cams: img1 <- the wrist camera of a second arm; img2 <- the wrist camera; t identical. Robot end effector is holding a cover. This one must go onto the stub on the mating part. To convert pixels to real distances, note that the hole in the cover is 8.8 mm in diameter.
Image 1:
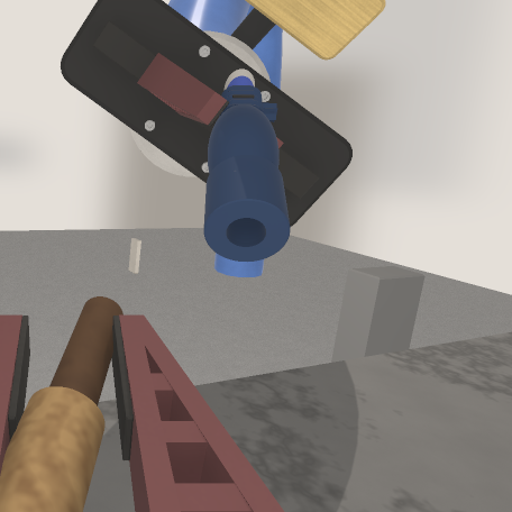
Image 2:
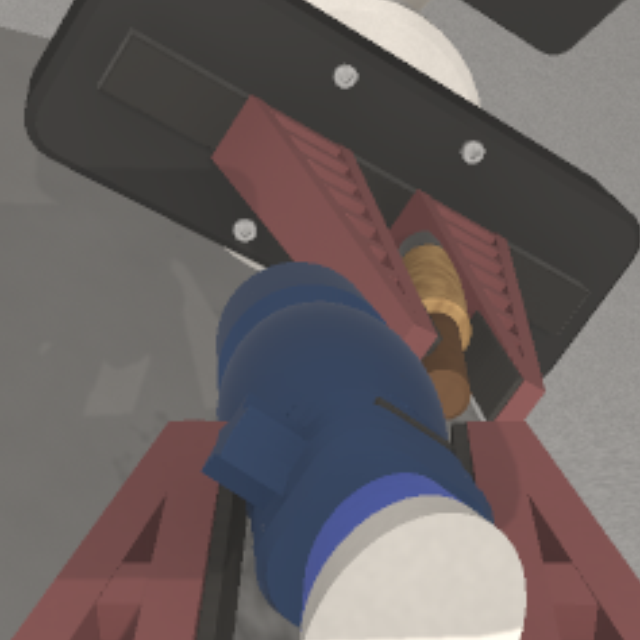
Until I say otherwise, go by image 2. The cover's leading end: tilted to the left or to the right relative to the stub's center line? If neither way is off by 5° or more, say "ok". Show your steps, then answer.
Leading end at (296, 340)
50 mm back along its center line: (344, 465)
If it were straight, that would be at (249, 576)
The difference has a component of 94.4 px to the right
At about 13.11 px/mm, that's 94.4 / 13.11 = 7.2 mm
Its tail end leans asin(7.2 / 50) = 8° that way, so its leading end points to the left
Final answer: left
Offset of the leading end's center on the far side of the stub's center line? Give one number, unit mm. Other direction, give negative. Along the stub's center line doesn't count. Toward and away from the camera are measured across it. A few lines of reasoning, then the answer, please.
Image 2: leading end at (296, 340), stub at (443, 397)
Image 1: leading end at (245, 232), stub at (104, 310)
Let g be the gap along the axis, d the offset away from image 2's camera, and s the offset to the right in image 2
s ≈ -19.3 mm
In image 2 it looks -8.5 mm out along the axis: 0.41 g + 0.91 d + 0.12 s = -8.5
In image 1 it looks 28.3 mm out along the axis: 0.61 g - 0.75 d + 0.25 s = 28.3
Solving: g = 29.6 mm, d = -20.1 mm
Final answer: -20.1
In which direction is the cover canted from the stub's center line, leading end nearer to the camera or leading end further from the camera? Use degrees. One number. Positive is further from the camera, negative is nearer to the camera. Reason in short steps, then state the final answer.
Leading end at (296, 340)
50 mm back along its center line: (344, 465)
If it were straight, that would be at (249, 576)
The difference has a component of 104.2 px nearer to the camera
At about 11.85 px/mm, that's 104.2 / 11.85 = 8.8 mm
Its tail end leans asin(8.8 / 50) = 10° that way, so its leading end points further from the camera
Final answer: 10
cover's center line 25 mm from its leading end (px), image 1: (243, 173)
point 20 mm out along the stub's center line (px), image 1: (121, 261)
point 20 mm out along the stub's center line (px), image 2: (451, 460)
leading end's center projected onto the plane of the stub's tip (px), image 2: (311, 265)
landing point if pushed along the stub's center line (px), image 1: (252, 306)
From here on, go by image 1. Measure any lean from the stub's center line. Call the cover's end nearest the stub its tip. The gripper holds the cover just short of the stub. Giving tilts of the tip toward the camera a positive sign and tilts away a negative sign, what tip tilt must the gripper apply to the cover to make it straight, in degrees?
+13°
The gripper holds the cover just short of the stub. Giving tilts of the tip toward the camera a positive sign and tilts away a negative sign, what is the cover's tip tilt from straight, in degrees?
-13°
